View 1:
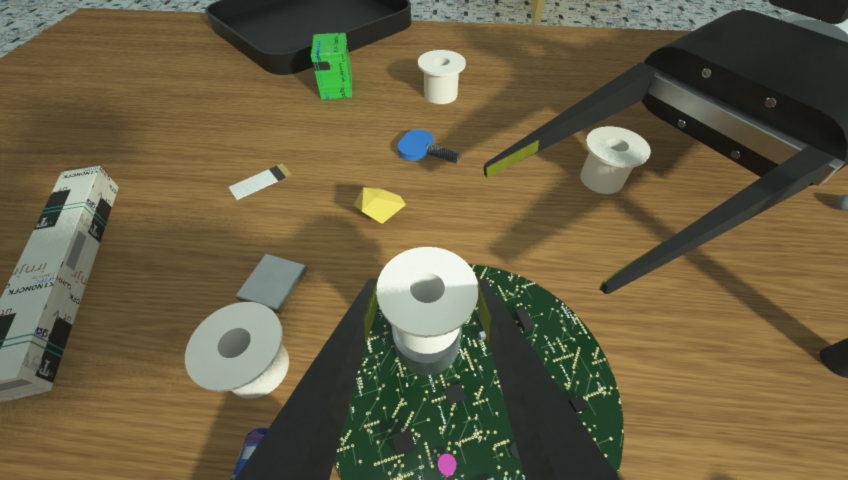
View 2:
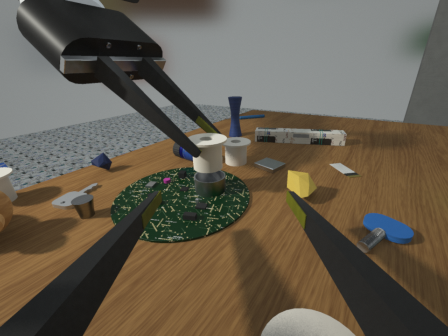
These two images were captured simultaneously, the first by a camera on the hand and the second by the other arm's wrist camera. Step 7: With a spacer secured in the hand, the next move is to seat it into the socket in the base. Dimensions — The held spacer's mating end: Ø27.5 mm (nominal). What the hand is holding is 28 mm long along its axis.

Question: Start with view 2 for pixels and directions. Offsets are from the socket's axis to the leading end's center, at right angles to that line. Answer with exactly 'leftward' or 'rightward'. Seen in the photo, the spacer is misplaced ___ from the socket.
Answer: leftward
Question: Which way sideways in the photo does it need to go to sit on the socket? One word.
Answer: right
